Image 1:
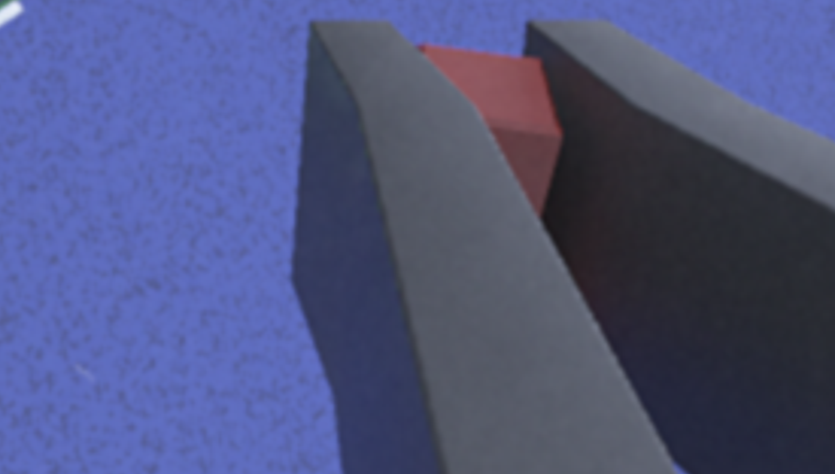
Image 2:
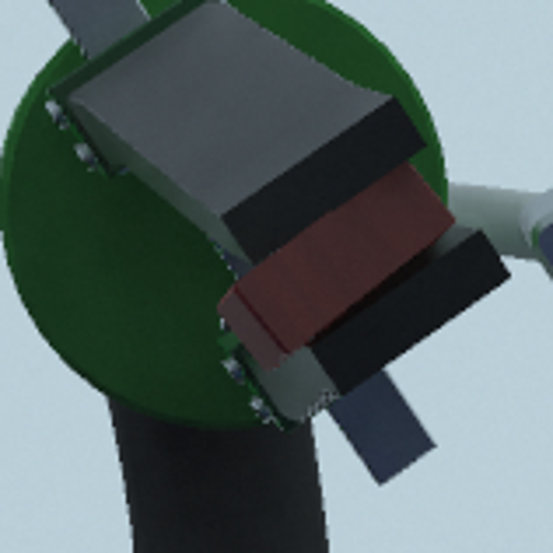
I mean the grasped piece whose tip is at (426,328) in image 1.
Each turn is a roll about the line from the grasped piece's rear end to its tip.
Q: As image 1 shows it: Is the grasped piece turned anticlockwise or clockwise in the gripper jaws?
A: clockwise
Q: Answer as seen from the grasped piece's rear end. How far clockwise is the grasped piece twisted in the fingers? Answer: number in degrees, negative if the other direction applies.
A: 13.5
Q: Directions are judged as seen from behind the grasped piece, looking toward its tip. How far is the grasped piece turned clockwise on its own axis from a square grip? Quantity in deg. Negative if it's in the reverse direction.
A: 13.5
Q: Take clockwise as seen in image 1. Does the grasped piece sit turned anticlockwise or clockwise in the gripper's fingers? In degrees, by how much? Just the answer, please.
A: clockwise, 13.5°
